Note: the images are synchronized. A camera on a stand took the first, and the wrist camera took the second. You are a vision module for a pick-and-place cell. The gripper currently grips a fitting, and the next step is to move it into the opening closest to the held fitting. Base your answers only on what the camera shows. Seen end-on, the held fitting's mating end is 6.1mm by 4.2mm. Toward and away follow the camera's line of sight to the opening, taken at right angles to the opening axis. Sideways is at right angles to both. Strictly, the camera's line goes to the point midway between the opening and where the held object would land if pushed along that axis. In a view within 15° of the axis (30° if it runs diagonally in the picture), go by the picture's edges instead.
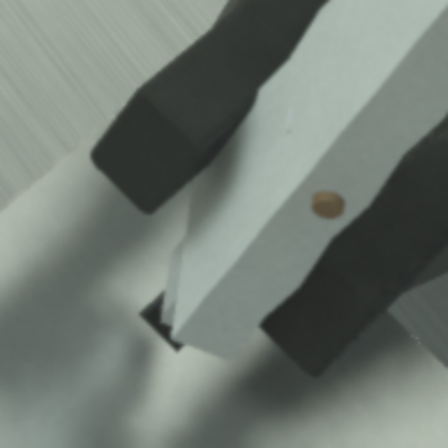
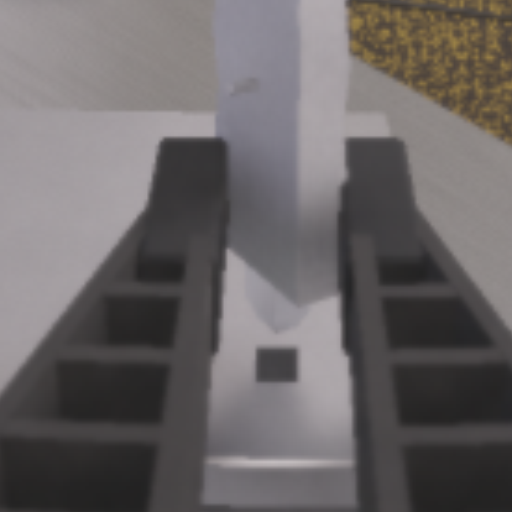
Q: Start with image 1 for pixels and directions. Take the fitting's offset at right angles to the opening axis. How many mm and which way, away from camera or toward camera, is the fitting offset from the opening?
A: 3 mm toward the camera.

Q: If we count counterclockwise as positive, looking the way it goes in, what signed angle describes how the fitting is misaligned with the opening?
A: 30.8°

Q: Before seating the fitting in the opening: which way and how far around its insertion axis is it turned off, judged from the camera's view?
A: counterclockwise 30.8°

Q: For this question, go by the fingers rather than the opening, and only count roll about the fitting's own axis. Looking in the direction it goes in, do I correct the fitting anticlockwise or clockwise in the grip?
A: clockwise

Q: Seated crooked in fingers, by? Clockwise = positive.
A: -30.8°
